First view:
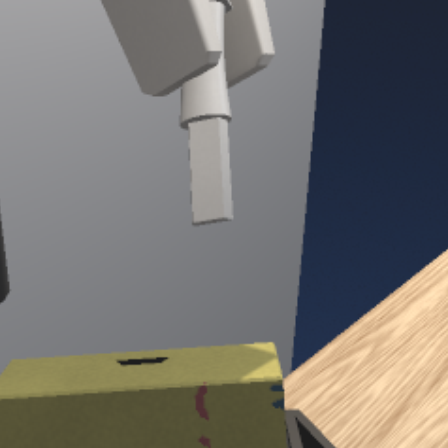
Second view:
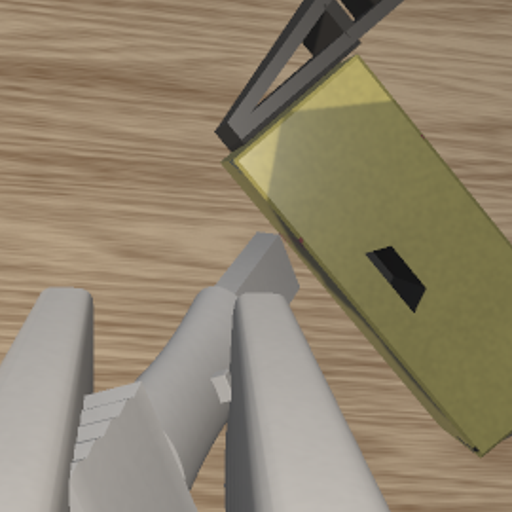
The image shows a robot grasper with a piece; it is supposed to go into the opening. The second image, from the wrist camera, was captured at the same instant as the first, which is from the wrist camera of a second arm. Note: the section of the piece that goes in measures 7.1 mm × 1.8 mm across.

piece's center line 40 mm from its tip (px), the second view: (133, 473)
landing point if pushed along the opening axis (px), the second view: (259, 251)
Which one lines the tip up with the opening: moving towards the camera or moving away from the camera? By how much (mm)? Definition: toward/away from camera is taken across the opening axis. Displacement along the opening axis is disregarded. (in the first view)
towards, 9.0 mm
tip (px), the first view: (210, 221)
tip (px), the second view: (281, 263)
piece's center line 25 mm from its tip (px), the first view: (203, 81)
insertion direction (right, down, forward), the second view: [-0.04, -0.13, 0.99]
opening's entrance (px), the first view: (142, 361)
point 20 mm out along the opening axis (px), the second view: (444, 291)
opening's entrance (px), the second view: (399, 275)
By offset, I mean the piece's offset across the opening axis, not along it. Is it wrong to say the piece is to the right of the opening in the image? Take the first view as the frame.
No
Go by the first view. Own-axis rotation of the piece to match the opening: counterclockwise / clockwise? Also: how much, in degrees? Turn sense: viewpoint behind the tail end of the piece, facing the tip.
counterclockwise, 20°
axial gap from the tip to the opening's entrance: 19.3 mm
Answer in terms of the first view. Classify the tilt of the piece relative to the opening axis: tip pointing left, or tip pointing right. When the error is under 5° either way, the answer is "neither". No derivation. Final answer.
neither
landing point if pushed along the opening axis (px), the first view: (217, 337)
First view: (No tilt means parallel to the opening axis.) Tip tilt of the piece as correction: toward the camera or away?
As correction, the tip should be tilted 27° away from the camera.
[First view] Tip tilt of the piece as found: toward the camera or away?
As found, the tip is tilted 27° toward the camera.
